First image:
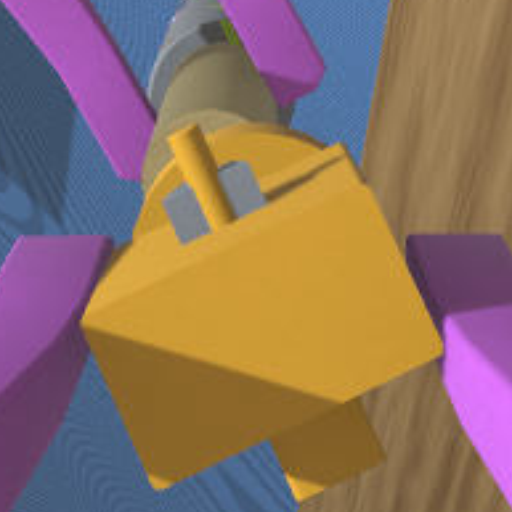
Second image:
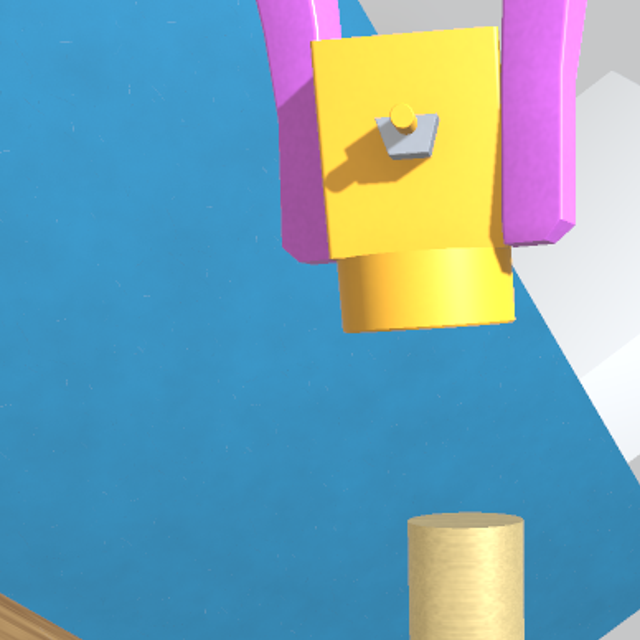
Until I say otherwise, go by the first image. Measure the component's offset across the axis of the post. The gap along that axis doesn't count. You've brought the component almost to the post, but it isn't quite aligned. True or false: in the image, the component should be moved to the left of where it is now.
True
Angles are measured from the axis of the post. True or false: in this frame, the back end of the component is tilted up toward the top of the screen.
True
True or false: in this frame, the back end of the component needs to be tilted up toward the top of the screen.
False
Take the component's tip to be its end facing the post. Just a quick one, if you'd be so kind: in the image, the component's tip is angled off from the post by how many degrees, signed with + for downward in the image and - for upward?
+5.7°
